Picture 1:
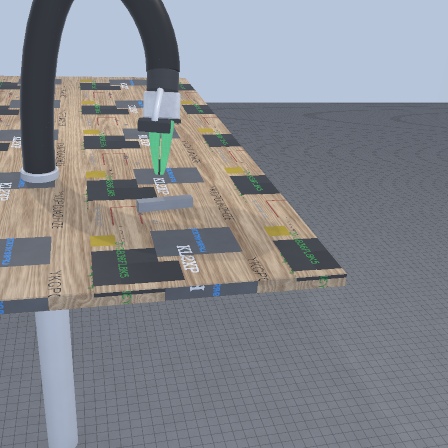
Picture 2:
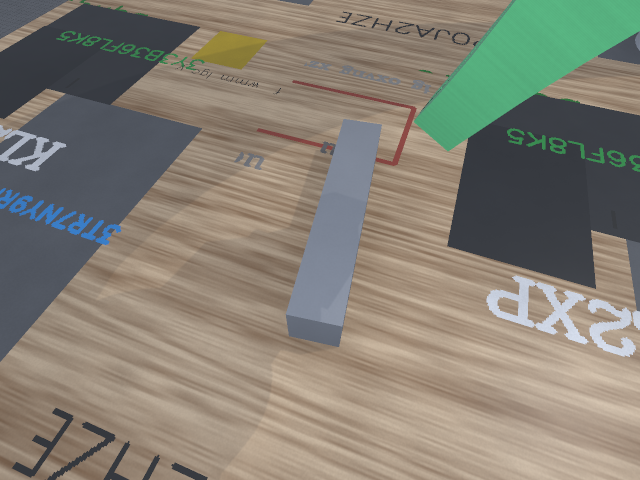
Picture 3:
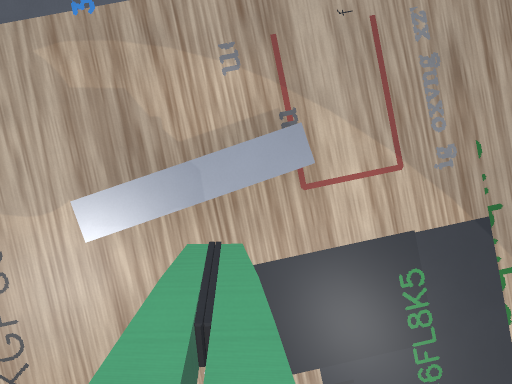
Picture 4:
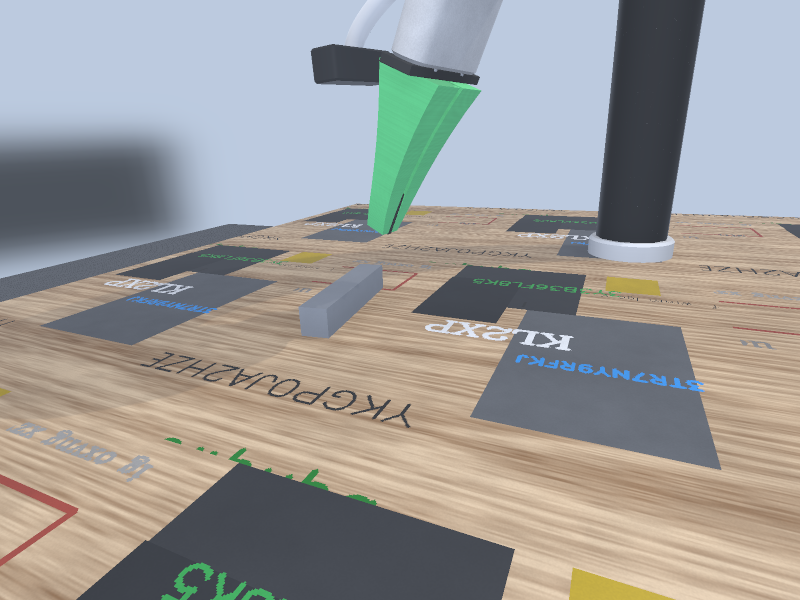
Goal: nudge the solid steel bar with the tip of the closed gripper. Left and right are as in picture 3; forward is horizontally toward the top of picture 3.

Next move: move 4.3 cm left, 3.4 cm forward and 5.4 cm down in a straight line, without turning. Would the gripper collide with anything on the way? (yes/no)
yes
